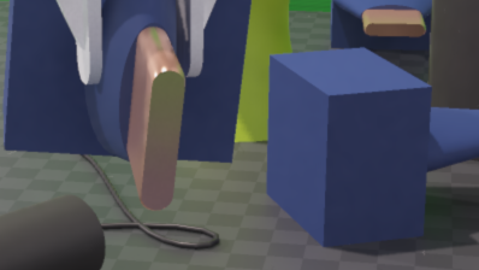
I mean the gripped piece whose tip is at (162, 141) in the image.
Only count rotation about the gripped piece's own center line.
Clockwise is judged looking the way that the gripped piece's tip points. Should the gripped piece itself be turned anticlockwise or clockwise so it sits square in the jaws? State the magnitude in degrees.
5° clockwise
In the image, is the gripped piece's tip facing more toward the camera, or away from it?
toward
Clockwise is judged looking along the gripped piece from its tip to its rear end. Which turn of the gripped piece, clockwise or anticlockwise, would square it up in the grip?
anticlockwise
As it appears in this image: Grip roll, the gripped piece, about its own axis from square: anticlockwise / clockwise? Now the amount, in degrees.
5° clockwise
